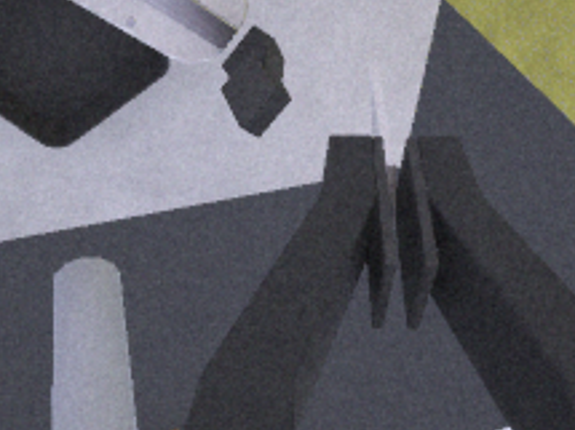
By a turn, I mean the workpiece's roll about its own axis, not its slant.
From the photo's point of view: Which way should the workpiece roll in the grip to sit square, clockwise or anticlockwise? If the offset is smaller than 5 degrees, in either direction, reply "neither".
Clockwise
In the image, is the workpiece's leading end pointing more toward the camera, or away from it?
Away
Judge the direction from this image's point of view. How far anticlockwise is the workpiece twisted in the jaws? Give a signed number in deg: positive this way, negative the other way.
+8.1
